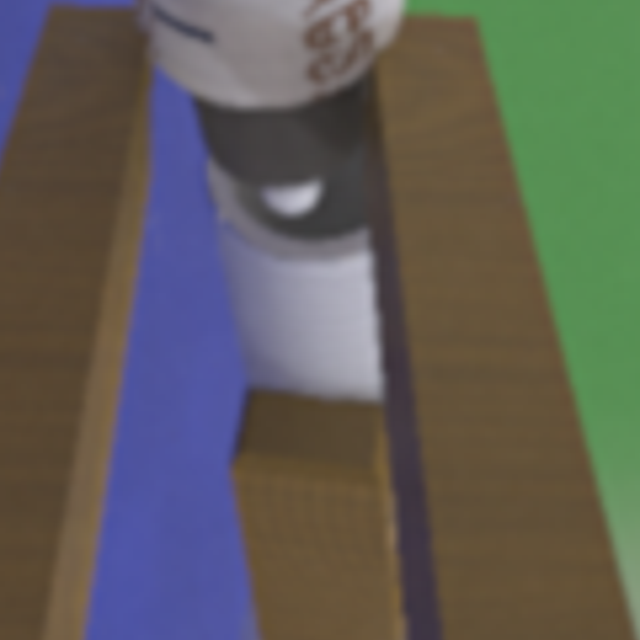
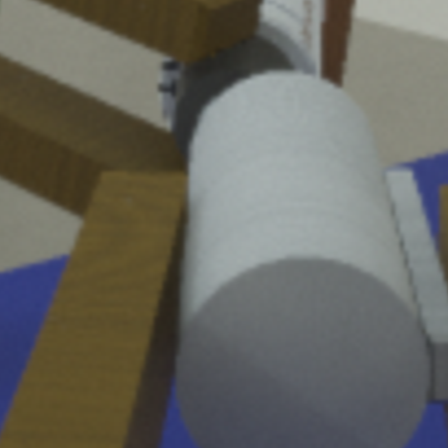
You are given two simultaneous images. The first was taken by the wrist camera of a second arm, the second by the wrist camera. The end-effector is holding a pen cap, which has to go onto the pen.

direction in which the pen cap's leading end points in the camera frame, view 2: [-0.04, -0.17, 0.98]
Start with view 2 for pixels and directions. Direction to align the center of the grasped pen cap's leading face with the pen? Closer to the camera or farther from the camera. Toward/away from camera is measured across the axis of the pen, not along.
farther
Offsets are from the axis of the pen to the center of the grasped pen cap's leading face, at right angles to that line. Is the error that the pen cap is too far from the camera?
No
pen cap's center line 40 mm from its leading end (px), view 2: [300, 343]
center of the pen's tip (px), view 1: [291, 189]
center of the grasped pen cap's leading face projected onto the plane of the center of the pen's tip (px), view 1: [315, 126]
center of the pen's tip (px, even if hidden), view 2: [226, 153]
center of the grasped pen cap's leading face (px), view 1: [318, 158]
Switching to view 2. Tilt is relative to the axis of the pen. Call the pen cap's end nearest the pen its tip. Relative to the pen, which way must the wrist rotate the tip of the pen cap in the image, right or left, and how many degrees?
Right, 3 degrees
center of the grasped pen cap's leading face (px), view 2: [283, 160]
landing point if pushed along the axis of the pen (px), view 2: [284, 147]
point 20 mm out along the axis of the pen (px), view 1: [308, 336]
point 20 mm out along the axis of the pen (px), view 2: [211, 230]
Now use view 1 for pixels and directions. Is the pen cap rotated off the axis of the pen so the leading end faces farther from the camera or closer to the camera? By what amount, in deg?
closer, 3 deg
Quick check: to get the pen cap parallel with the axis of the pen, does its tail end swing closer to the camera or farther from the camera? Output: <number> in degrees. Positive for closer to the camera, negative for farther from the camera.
3
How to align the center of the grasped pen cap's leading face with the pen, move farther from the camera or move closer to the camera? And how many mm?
closer, 5 mm
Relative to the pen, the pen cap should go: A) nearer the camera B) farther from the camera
A
